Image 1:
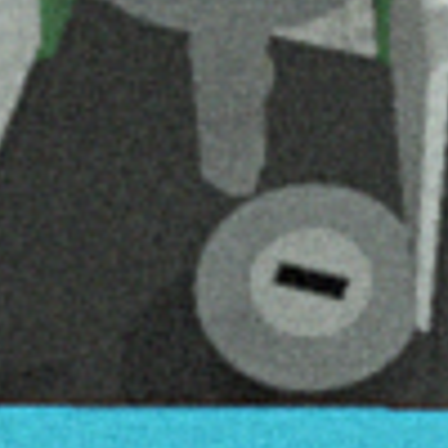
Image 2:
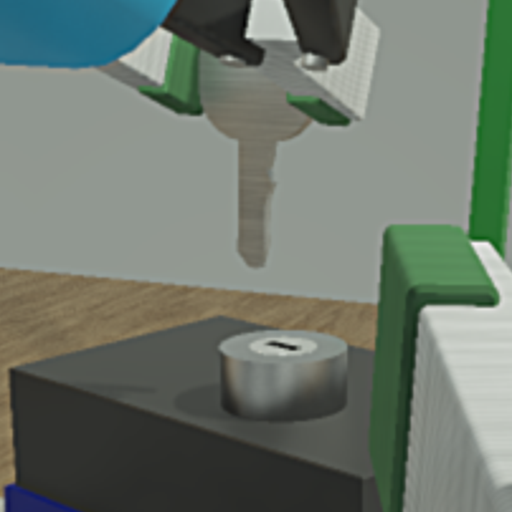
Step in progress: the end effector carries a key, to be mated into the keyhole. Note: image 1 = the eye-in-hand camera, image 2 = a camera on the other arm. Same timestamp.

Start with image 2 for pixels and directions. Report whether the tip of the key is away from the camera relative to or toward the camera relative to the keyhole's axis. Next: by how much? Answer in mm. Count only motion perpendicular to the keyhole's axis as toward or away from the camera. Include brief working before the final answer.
Image 2: tip at (256, 267), keyhole at (283, 346)
Image 1: tip at (241, 185), keyhole at (311, 281)
Let g be the gap along the axis, d the offset away from image 2's camera, and s the offset to the right in image 2
s ≈ -5.2 mm
In image 2 it looks 16.2 mm out along the axis: 0.97 g + 0.26 d = 16.2
In image 1 it looks 10.1 mm out along the axis: 0.51 g + 0.77 d + 0.38 s = 10.1
Solving: g = 15.2 mm, d = 5.6 mm
Answer: away, 5.6 mm
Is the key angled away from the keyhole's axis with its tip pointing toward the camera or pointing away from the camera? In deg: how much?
toward, 2°
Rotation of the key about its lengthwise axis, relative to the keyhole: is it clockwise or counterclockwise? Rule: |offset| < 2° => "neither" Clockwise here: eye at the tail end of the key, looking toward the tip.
counterclockwise
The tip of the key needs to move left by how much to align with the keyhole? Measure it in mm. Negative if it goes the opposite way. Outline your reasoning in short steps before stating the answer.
Tip at (256, 267), keyhole at (283, 346)
Gap along the axis ≈ 15.3 mm
Pushed straight in, it lands at (257, 339)
Its miss has a component of 25.5 px left
Scale that way ≈ 4.88 px/mm
Offset = 25.5 / 4.88 = 5.2 mm
Answer: -5.2
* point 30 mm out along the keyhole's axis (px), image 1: (307, 118)
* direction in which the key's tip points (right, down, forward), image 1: [-0.02, 0.75, 0.66]
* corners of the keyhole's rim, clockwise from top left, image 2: (263, 343), (273, 341), (303, 348), (293, 351)
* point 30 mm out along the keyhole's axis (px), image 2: (281, 200)
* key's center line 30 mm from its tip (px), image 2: (258, 119)
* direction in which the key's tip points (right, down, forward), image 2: [-0.01, 0.97, 0.25]
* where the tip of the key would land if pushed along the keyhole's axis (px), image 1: (247, 262)
